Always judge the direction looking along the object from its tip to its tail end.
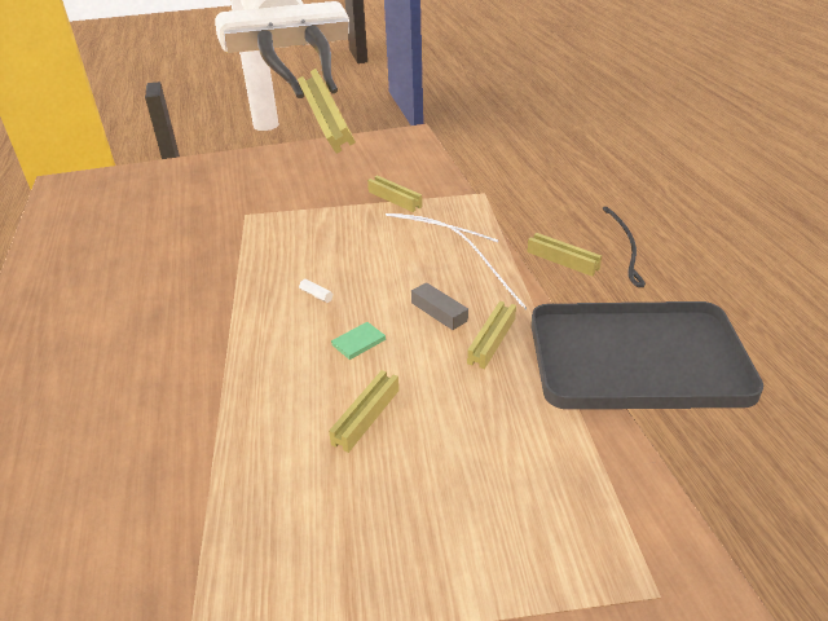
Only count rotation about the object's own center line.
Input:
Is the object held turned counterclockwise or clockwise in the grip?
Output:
counterclockwise
